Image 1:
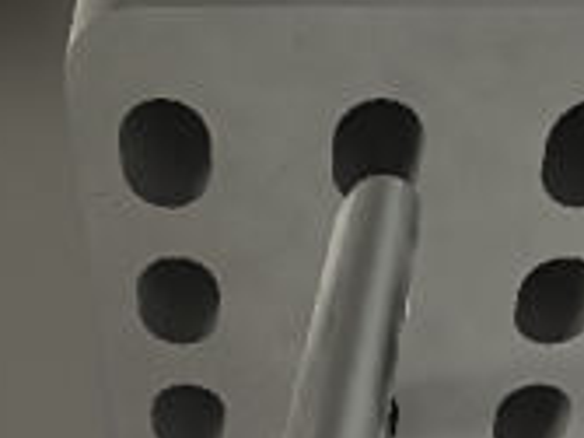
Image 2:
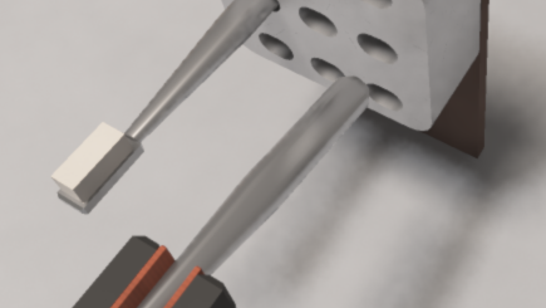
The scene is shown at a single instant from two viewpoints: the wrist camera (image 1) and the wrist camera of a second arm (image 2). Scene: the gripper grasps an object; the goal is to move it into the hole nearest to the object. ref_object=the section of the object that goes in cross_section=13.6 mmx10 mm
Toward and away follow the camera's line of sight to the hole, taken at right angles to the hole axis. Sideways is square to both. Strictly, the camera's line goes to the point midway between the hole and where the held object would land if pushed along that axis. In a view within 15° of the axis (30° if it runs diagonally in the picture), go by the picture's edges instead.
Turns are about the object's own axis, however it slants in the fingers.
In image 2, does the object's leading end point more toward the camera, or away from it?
Away
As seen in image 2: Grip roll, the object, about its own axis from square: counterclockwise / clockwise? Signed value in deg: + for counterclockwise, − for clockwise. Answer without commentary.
-25
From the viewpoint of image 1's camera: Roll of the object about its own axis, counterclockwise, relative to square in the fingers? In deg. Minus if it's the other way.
-25
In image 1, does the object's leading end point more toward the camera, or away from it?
Away
